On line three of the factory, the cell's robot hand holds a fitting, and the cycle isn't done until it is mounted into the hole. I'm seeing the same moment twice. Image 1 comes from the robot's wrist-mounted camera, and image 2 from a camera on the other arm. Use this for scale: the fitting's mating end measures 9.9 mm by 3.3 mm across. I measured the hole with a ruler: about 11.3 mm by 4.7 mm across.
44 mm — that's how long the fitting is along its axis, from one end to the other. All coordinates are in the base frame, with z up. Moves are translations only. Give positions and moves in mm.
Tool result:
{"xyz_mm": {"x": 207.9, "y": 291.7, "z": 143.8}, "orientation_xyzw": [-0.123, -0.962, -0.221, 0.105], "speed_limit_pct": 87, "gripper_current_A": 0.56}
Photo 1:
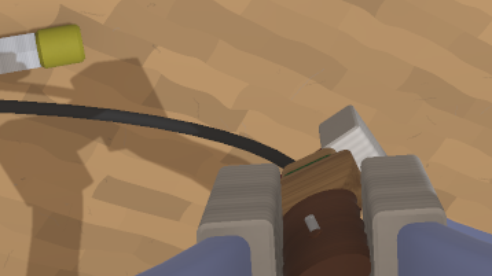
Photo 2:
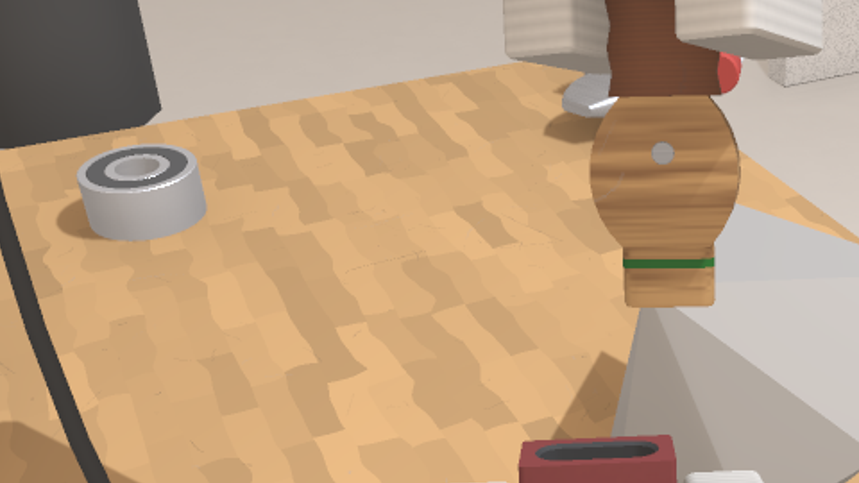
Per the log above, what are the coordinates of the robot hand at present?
{"x": 207.9, "y": 291.7, "z": 143.8}
